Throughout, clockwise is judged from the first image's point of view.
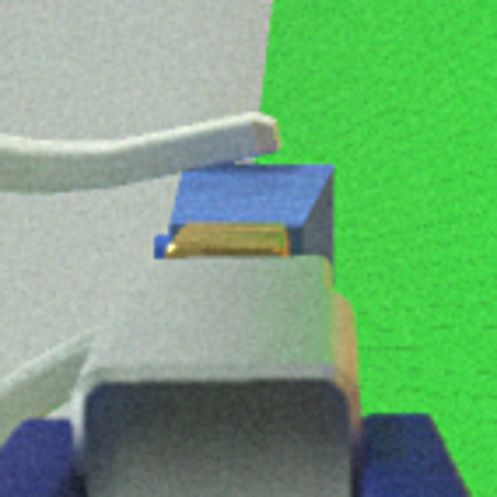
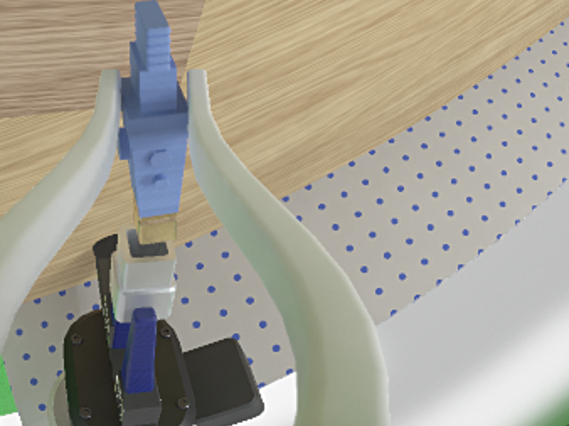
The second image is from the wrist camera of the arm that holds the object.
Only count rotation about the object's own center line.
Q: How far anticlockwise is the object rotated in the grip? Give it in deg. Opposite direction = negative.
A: -12

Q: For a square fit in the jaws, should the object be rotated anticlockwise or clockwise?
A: anticlockwise
